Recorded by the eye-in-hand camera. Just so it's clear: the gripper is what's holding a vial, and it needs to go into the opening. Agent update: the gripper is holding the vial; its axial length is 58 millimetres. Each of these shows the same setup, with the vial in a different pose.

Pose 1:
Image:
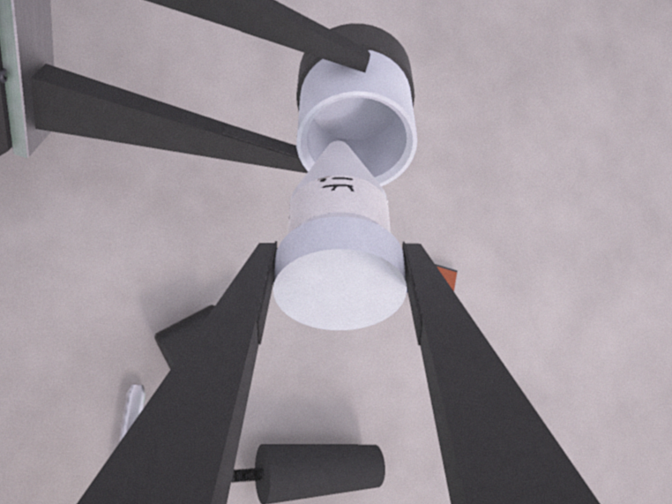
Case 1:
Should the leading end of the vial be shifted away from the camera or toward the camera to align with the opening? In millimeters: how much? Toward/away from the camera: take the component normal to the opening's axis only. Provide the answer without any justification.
Toward, 0.7 mm
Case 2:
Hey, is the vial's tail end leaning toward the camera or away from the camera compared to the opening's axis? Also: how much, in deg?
Away, 3 degrees
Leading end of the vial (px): (338, 149)
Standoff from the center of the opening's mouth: 1.6 mm

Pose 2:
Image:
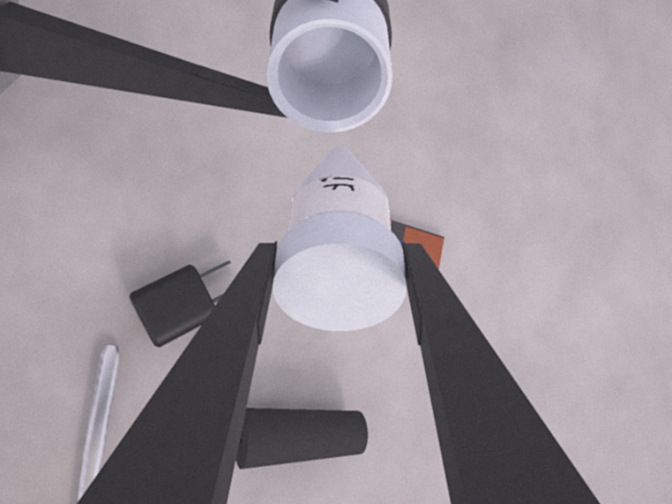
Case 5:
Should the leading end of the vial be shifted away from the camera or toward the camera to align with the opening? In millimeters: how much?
Toward, 21.9 mm
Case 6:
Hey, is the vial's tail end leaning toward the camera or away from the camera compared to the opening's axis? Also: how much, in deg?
0 degrees
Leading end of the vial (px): (340, 155)
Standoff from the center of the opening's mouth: 9.3 mm

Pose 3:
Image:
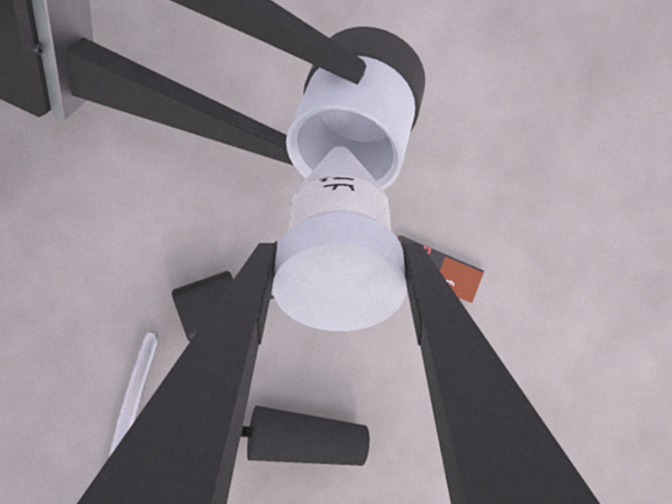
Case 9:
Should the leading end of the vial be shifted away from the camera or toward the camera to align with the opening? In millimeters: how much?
Away, 0.4 mm
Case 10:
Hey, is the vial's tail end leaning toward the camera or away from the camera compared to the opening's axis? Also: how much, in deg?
Toward, 9 degrees
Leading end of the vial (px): (340, 155)
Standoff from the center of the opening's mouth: 1.6 mm

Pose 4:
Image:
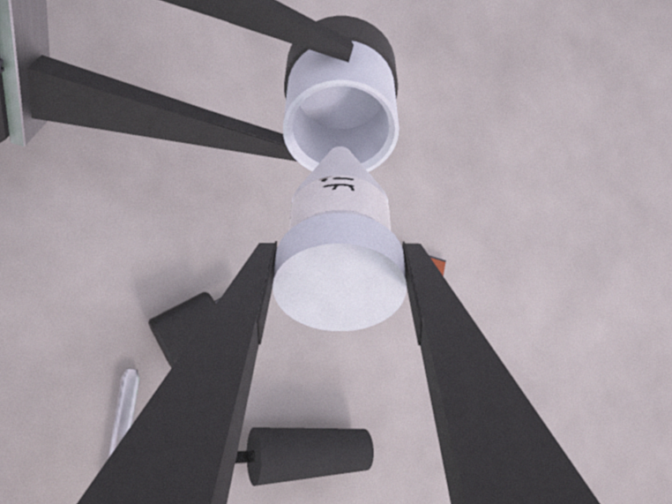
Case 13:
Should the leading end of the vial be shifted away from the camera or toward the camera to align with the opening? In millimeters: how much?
Toward, 1.8 mm
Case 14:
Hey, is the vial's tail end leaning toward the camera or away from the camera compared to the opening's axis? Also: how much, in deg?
0 degrees
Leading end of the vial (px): (340, 155)
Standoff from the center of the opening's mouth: 10.6 mm

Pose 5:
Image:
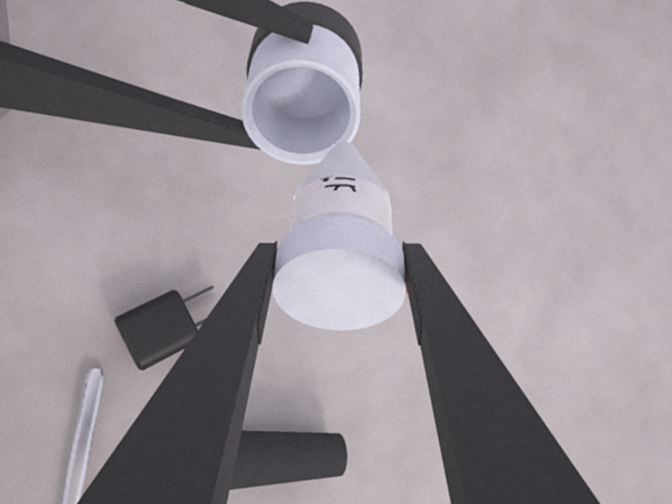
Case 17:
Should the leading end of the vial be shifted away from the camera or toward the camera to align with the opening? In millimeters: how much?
Toward, 5.6 mm
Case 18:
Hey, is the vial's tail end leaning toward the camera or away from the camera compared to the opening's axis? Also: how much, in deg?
Away, 5 degrees
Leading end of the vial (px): (343, 149)
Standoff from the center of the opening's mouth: 10.4 mm

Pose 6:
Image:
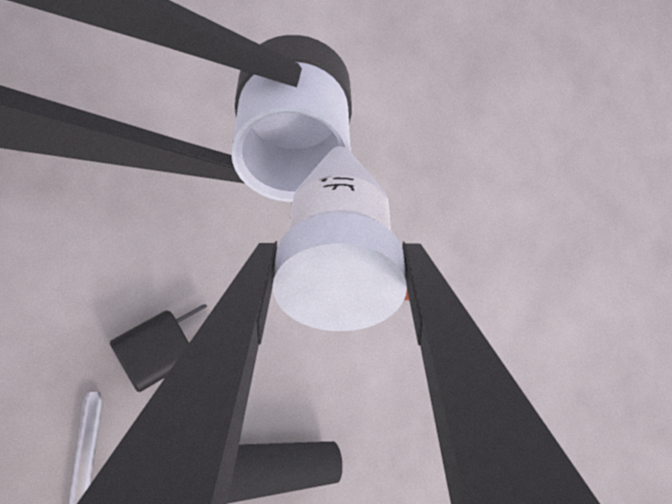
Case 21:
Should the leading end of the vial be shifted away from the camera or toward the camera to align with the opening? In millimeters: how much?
Away, 1.7 mm
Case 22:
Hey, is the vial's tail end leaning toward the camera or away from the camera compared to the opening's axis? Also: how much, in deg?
Toward, 2 degrees
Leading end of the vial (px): (340, 155)
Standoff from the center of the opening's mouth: 0.7 mm

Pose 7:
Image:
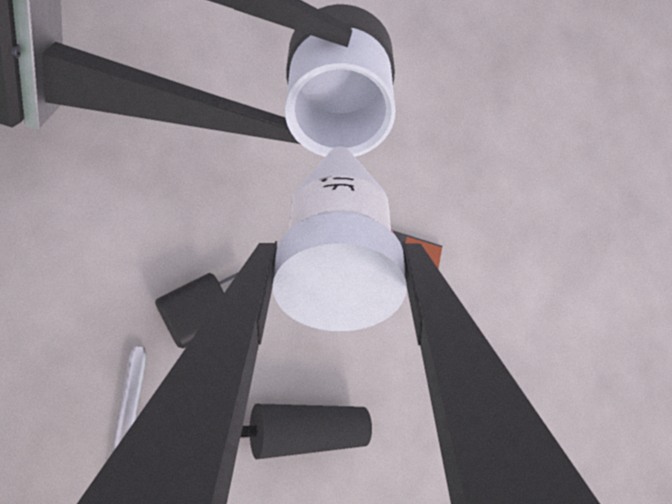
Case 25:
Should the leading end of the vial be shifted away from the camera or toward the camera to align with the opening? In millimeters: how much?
0.0 mm
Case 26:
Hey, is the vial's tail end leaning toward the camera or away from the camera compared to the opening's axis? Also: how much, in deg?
0 degrees
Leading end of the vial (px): (340, 155)
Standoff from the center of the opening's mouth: 24.3 mm

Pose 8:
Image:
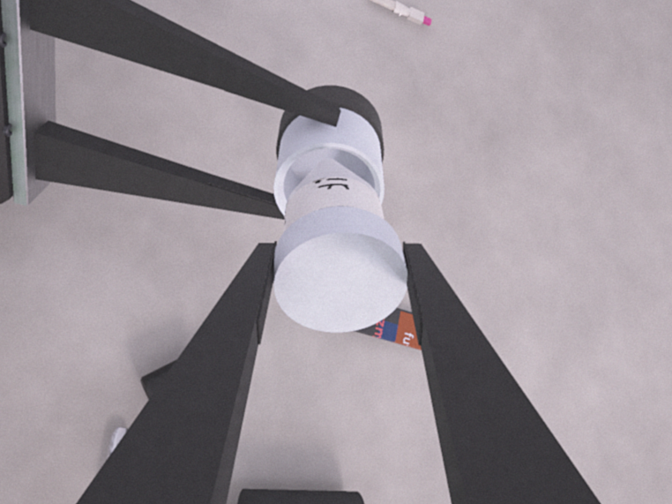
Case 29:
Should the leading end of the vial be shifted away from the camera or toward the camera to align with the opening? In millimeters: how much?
Away, 13.6 mm
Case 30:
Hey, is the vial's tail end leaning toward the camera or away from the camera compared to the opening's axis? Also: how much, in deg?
0 degrees
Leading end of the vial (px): (327, 167)
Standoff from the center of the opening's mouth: 6.2 mm
